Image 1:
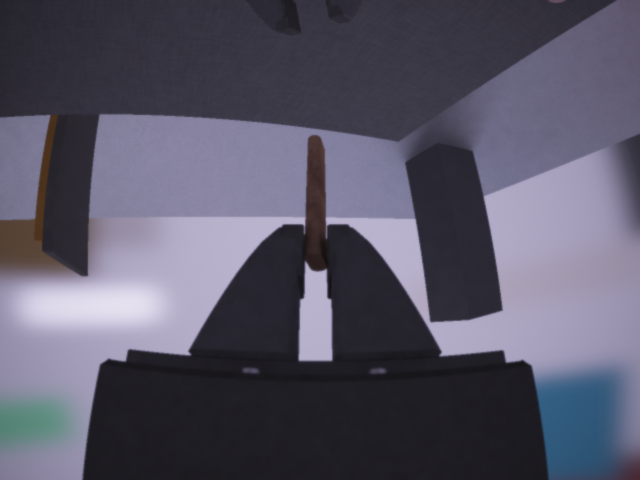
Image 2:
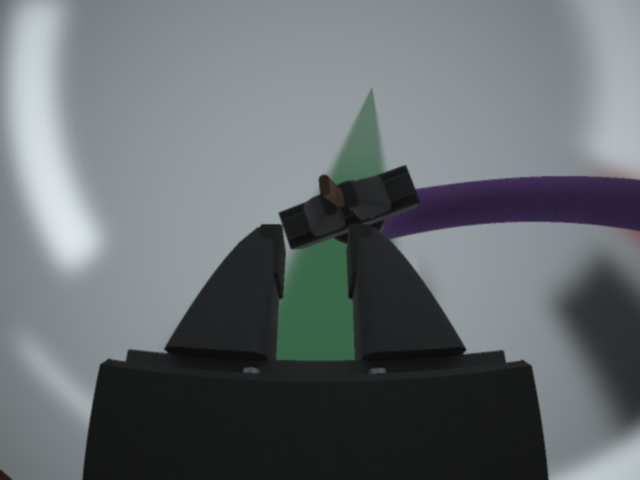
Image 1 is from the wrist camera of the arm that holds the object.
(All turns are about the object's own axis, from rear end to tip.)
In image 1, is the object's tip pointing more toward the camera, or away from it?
Away
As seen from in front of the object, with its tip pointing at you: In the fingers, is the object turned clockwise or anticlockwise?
Clockwise
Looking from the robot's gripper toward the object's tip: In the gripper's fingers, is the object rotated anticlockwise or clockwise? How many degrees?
Anticlockwise, 15°
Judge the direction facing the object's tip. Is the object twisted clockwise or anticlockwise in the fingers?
Clockwise
